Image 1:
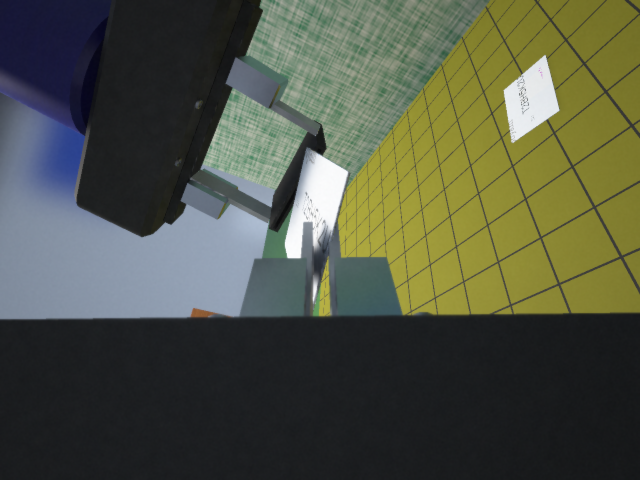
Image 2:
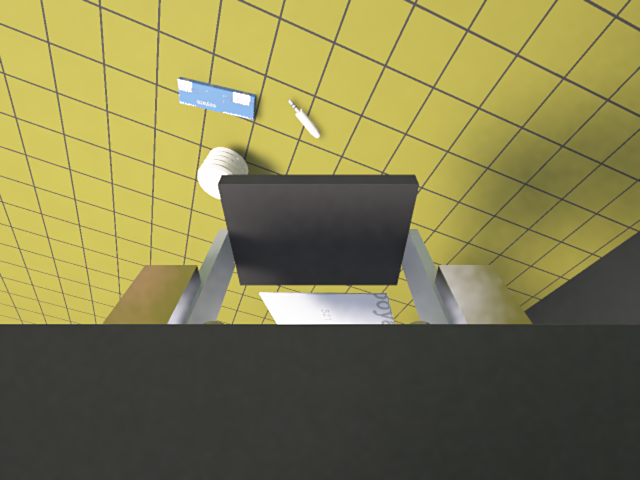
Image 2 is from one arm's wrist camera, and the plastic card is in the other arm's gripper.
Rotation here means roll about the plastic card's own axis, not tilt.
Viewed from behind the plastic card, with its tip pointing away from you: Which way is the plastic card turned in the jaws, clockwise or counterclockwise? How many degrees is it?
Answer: 15° clockwise
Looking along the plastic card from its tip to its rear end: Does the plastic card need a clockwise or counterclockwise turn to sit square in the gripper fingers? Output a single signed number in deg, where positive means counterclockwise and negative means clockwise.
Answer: -15
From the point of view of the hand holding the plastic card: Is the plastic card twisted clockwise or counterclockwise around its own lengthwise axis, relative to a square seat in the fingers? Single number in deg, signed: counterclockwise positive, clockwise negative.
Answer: -15
